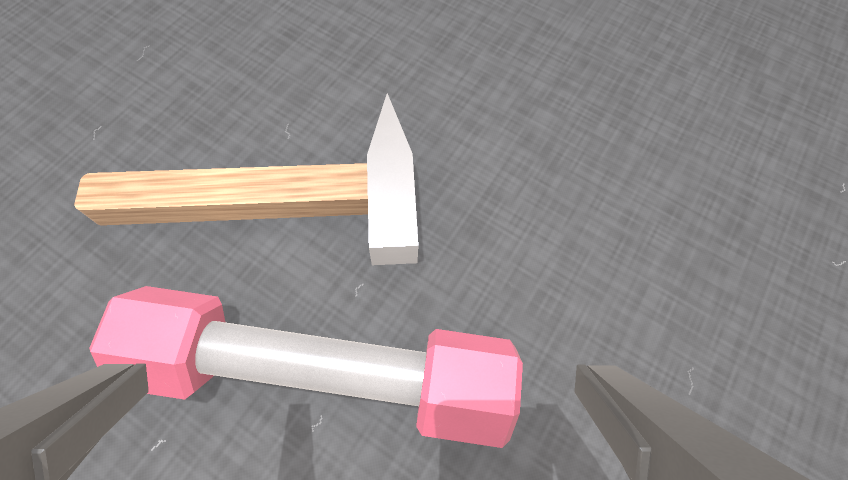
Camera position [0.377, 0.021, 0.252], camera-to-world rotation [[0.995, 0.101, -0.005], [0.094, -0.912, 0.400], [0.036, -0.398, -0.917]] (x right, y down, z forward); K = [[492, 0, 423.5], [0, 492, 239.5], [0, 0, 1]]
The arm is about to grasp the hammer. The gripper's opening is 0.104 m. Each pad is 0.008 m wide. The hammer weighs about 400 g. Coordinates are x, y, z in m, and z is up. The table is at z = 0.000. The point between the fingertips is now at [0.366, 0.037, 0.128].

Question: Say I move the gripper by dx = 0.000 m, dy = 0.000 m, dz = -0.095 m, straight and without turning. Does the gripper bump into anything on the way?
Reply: Yes
